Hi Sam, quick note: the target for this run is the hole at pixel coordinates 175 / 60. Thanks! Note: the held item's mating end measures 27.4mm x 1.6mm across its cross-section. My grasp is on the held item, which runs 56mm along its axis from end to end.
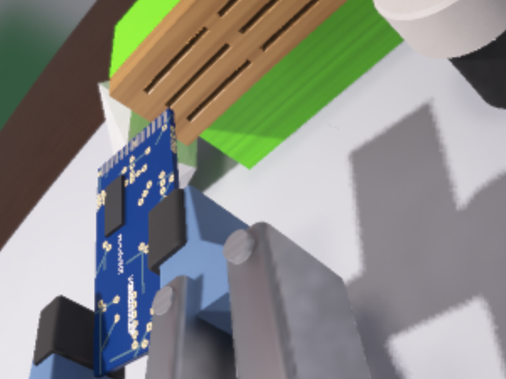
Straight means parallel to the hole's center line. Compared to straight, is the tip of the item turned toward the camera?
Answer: Yes
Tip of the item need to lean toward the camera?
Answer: No
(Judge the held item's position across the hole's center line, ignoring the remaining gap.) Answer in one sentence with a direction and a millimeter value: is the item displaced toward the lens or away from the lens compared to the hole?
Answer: It is displaced 2 mm away from the lens.
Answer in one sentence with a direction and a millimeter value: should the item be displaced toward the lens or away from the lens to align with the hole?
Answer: It should be displaced 2 mm toward the lens.
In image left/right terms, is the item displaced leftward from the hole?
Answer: Yes
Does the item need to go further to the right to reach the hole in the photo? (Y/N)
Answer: Y
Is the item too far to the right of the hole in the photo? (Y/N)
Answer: N
